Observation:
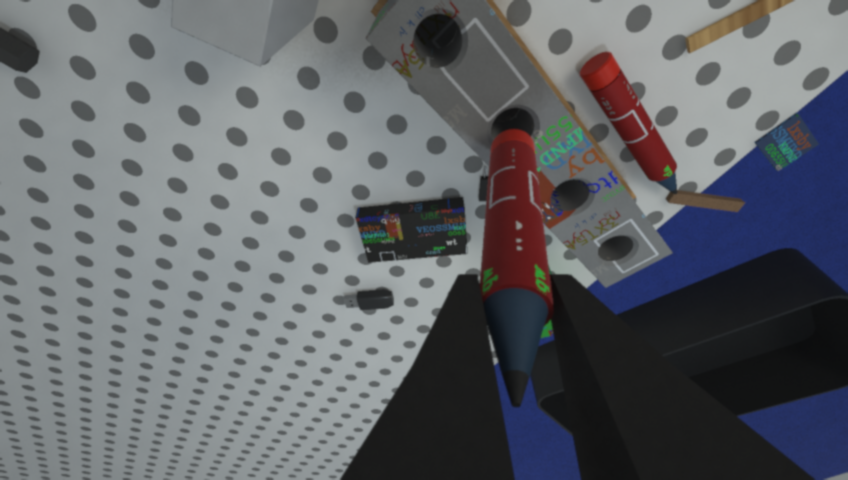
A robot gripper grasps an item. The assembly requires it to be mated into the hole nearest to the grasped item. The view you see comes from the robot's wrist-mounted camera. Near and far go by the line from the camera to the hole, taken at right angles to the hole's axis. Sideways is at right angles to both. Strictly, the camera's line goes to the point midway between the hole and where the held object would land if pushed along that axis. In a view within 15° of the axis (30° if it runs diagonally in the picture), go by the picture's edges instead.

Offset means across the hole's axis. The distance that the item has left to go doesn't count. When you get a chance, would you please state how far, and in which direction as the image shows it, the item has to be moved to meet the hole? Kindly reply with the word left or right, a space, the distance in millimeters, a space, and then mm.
right 3.1 mm
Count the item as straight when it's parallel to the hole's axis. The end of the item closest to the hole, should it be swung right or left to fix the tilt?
It should be swung left.
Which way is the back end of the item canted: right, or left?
It's canted left.
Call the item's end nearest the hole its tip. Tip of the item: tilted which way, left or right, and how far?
8° to the right
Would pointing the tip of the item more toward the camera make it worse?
No
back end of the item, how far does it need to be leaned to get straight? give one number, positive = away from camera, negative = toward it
+5°
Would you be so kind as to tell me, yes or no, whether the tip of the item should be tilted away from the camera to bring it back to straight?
No
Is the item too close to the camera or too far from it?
Too far
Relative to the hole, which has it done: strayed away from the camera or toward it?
away
